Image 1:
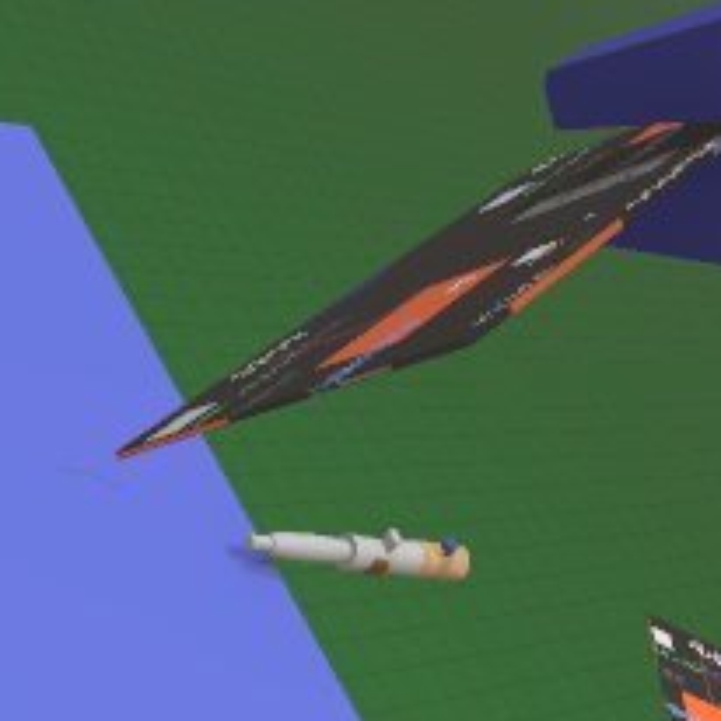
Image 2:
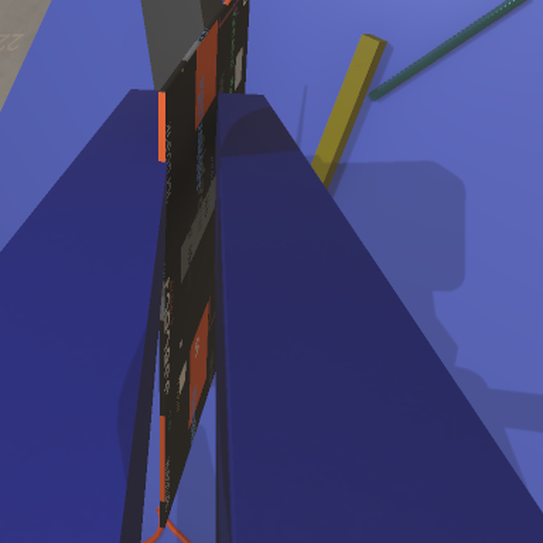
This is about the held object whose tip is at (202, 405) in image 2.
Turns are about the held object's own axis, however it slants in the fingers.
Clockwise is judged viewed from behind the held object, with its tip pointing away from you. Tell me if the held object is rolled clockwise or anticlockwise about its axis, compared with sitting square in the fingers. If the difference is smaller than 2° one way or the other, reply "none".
Clockwise
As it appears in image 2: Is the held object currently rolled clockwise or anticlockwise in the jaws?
Clockwise
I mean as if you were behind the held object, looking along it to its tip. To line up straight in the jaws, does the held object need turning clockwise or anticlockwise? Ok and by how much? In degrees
Anticlockwise, 14°
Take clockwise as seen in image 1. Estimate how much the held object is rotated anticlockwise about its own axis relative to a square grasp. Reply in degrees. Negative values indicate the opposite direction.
14
